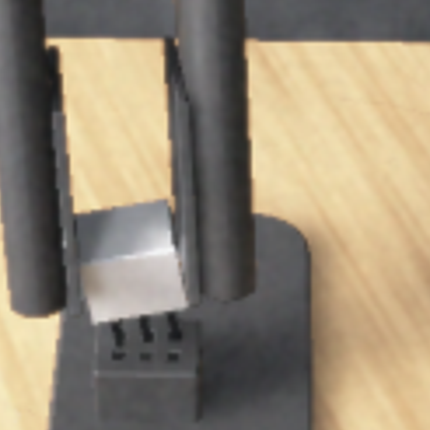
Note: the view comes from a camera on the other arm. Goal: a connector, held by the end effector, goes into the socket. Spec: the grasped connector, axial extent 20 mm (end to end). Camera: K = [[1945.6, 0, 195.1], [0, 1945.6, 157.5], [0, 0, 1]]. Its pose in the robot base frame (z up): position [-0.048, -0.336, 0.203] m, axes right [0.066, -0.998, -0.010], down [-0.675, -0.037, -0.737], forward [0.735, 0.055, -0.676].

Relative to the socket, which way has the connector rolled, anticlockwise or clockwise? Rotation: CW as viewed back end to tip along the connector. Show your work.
Across its tip, its midline runs from [115, 333] to [178, 322]
Matched to the socket, that would run from [115, 329] to [178, 326]
So it's rolled about 8° anticlockwise
So: Anticlockwise

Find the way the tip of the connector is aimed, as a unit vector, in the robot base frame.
[0.15, -0.10, -0.98]

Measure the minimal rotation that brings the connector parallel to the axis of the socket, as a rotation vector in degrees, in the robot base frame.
[6, 9, 0]

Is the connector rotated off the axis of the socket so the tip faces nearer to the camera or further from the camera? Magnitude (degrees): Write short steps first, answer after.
Tip at [146, 327]
20 mm back along its center line: [123, 232]
If it were straight, that would be at [142, 213]
The difference has a component of 16.2 px nearer to the camera
At about 5.93 px/mm, that's 16.2 / 5.93 = 2.7 mm
Its back end leans asin(2.7 / 20) = 8° that way, so its tip points further from the camera
So: Further, 8°

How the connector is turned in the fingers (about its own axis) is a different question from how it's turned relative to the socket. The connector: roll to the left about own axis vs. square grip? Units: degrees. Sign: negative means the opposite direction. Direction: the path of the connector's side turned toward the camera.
0

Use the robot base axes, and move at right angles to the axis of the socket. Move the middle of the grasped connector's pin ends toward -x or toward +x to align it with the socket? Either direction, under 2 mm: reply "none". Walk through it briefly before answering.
Move to the right ≈ 0.0 mm, along [0.11, -0.99, 0.00]
Move further from the camera ≈ 0.0 mm, along [0.99, 0.11, 0.00]
x: 0.0 × 0.11 + 0.0 × 0.99 = 0.0 mm
So: none

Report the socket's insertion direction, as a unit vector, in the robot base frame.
[0.00, 0.00, -1.00]

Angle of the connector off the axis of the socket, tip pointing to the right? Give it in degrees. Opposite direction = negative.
6

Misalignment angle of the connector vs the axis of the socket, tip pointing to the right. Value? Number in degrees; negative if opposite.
6

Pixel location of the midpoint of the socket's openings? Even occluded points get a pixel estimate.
[147, 345]

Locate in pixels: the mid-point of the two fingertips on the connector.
[130, 270]

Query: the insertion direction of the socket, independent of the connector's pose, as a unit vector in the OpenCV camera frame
[0.01, 0.74, 0.68]

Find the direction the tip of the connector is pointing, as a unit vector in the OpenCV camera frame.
[0.12, 0.63, 0.77]

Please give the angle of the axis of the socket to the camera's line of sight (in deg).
42°

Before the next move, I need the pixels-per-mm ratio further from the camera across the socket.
5.9

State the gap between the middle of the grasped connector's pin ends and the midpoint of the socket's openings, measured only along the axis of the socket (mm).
3.2 mm

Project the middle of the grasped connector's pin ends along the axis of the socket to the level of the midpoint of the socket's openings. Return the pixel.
[147, 345]

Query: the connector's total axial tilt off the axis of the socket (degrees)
10°
